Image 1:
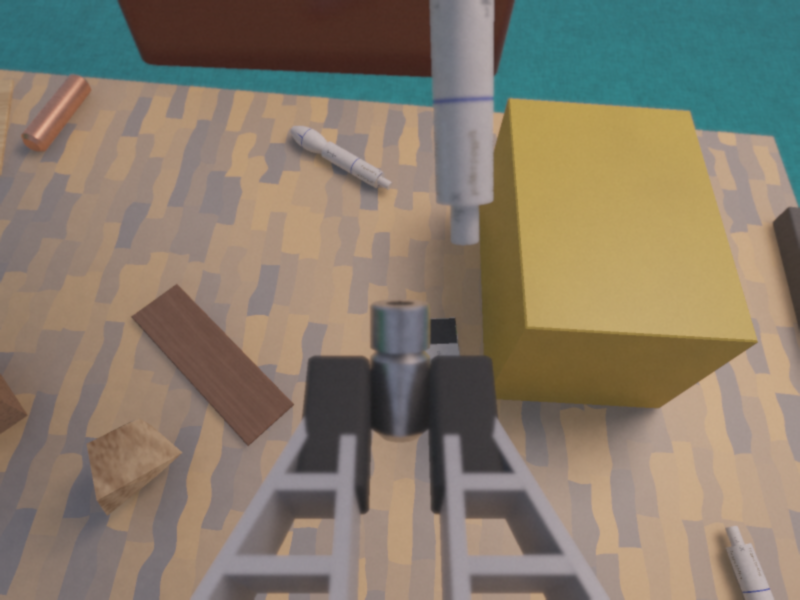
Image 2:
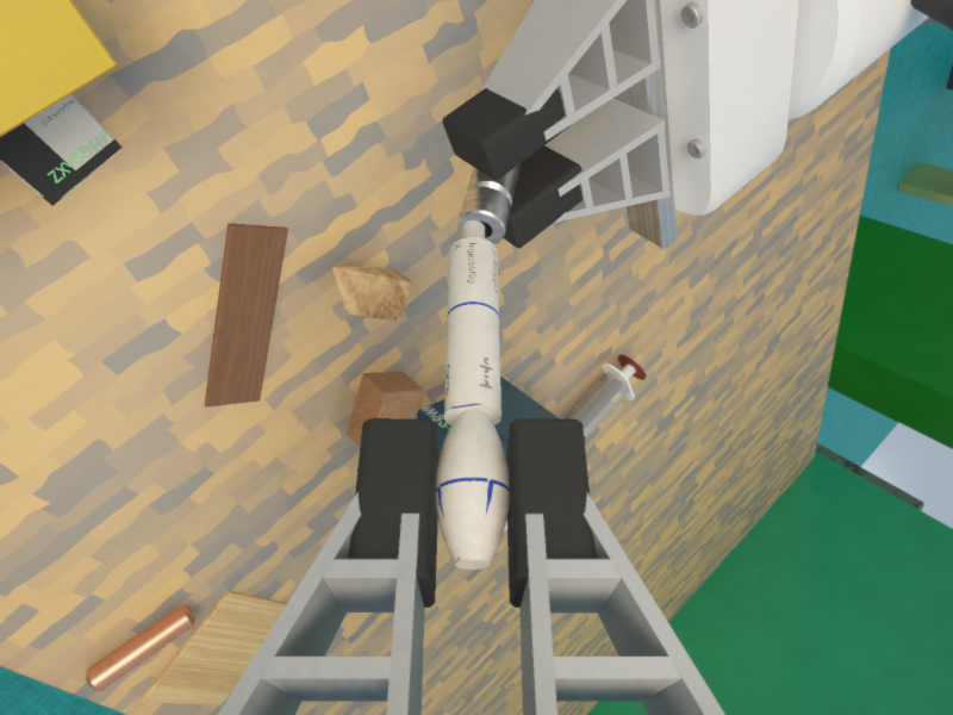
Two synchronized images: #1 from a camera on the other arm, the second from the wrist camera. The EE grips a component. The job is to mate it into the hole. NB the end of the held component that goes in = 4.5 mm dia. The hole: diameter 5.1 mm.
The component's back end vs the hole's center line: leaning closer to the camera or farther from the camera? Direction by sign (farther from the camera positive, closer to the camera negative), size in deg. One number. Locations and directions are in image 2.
-2
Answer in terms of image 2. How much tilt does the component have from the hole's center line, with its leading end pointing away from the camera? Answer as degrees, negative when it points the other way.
2
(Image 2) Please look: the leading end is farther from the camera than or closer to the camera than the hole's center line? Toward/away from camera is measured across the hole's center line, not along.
Closer
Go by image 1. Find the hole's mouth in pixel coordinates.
[399, 303]
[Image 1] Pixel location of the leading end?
[464, 241]
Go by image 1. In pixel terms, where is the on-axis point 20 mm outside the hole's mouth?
[399, 186]
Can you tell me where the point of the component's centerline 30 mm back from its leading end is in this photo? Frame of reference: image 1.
[462, 42]
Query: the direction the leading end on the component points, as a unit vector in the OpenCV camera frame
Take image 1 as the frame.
[0.05, 0.95, 0.32]
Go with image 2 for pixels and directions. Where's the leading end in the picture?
[473, 228]
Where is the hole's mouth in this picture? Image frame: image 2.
[481, 229]
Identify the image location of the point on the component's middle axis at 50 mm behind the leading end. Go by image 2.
[472, 466]
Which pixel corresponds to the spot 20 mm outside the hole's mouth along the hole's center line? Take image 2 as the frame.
[462, 301]
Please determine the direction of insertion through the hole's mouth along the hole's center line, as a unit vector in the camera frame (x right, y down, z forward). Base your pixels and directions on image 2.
[0.19, -0.82, 0.54]
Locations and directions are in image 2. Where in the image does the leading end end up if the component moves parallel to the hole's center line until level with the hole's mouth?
[483, 190]
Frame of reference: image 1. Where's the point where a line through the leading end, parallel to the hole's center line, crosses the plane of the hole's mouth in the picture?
[463, 306]
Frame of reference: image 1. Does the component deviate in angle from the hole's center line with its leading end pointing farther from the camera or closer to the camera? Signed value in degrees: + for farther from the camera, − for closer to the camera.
11
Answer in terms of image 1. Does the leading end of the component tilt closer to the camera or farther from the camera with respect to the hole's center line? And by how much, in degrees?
Farther, 11 degrees
